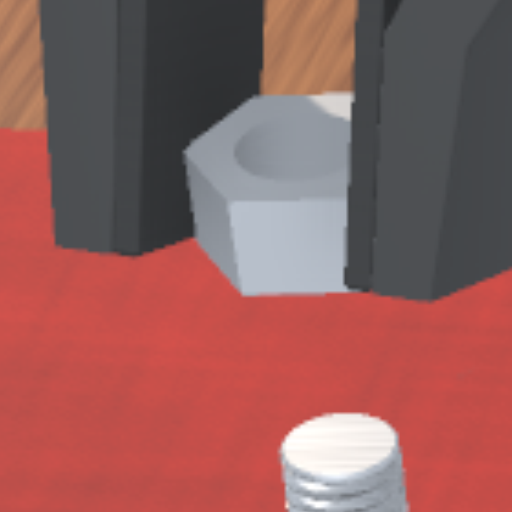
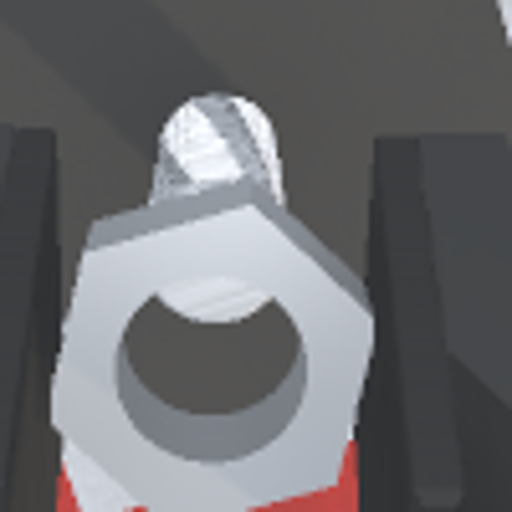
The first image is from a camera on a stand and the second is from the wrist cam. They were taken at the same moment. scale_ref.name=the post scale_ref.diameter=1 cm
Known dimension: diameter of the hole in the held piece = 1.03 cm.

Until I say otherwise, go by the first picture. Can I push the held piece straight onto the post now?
Yes. It's lined up and straight, so guide it straight on.
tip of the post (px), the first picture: [339, 443]
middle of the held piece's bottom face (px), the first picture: [313, 241]
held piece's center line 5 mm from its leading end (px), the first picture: [306, 185]
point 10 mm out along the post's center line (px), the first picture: [325, 338]
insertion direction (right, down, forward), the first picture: [0.04, 0.79, 0.62]
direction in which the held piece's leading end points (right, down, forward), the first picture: [0.05, 0.78, 0.62]
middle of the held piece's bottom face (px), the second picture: [211, 329]
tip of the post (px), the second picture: [214, 254]
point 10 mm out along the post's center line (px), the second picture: [213, 291]
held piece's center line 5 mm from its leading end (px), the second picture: [211, 353]
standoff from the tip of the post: 18.9 mm
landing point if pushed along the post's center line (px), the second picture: [214, 253]
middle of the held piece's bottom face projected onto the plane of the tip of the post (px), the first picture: [339, 443]
